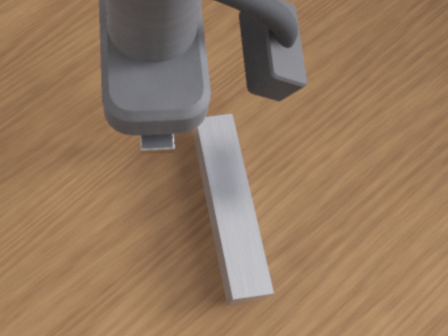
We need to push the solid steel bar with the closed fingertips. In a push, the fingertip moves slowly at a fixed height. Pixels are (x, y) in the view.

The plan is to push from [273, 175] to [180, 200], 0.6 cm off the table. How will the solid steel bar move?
It slides, and turns counterclockwise by about 40° (seen from above).
